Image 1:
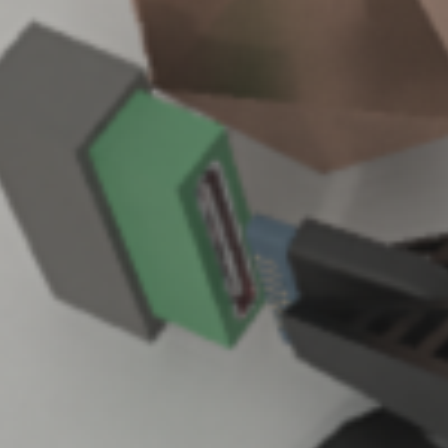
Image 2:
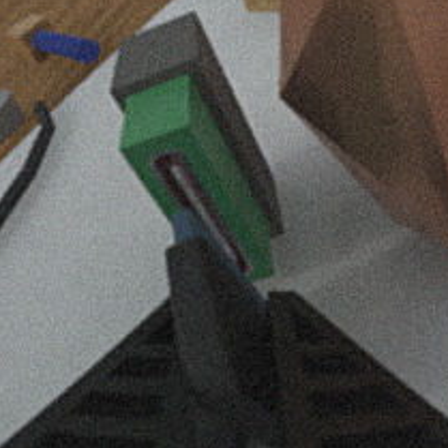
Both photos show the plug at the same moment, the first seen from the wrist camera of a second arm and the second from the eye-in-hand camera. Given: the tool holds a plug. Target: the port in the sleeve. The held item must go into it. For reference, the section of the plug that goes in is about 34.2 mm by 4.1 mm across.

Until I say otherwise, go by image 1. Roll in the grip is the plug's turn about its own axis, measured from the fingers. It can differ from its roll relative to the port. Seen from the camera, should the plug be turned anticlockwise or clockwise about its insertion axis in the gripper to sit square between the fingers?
Clockwise
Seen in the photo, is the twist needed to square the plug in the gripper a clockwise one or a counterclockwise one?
It's a clockwise twist.
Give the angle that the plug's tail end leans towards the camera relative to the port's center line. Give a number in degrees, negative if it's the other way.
-4
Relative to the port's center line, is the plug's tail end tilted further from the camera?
Yes
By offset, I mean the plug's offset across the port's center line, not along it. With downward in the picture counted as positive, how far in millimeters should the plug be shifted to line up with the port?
-2.4 mm
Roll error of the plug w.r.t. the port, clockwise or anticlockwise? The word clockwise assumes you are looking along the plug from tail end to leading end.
Anticlockwise
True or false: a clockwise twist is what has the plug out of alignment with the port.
False
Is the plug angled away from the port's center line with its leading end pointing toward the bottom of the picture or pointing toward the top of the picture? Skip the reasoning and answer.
Down
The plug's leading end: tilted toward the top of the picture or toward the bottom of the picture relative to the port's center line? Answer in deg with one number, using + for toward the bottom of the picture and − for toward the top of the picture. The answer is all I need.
+5
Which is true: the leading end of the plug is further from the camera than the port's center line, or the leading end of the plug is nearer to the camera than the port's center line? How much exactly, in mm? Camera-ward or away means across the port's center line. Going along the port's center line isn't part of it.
Further, 5.9 mm
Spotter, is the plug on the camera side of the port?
No
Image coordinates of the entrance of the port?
(228, 244)
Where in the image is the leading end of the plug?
(269, 280)
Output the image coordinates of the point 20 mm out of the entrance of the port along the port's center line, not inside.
(343, 295)
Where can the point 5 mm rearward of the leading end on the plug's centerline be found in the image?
(299, 290)
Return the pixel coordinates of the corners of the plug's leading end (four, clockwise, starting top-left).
(256, 209), (293, 324), (282, 345), (243, 232)
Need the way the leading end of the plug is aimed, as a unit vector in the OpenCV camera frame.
[-0.93, -0.31, 0.19]
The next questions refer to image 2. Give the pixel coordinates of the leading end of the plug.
(224, 266)
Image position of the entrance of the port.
(206, 222)
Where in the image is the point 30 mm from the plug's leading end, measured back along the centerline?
(262, 419)
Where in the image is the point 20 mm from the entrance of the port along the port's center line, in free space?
(212, 317)
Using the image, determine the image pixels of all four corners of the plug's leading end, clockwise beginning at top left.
(167, 216), (190, 205), (270, 303), (251, 311)
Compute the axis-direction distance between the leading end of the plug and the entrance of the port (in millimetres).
5.7 mm
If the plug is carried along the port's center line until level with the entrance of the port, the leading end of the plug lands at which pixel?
(223, 241)
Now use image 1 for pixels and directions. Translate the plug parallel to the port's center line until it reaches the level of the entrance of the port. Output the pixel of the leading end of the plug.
(238, 266)
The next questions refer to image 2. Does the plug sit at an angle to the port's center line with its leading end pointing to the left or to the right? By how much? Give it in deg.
Left, 7°
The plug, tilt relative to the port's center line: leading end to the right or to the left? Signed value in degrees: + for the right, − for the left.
-7
